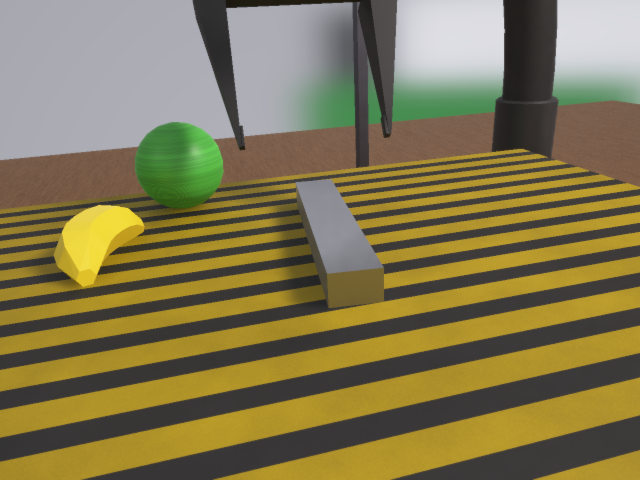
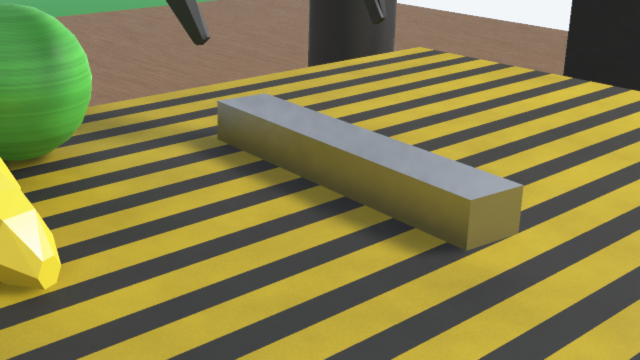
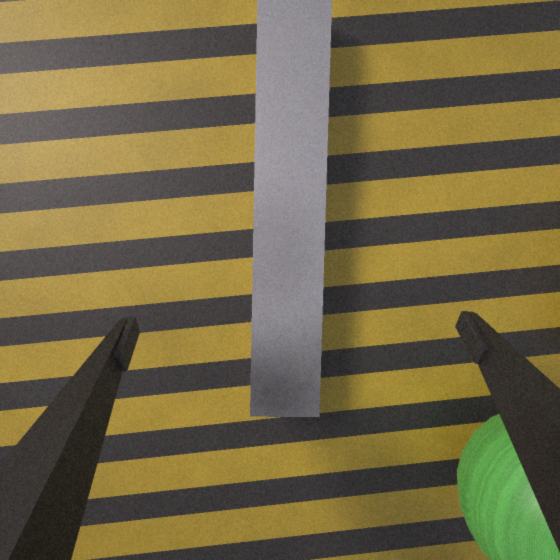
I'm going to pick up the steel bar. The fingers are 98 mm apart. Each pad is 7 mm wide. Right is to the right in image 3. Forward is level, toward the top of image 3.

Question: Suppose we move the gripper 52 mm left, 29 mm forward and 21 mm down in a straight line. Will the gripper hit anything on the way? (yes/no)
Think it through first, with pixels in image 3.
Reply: Path of the gripper's tip: (300, 321) to (147, 228)
Height above the table: 61 mm to 40 mm
Nothing is in the way.
Answer: no
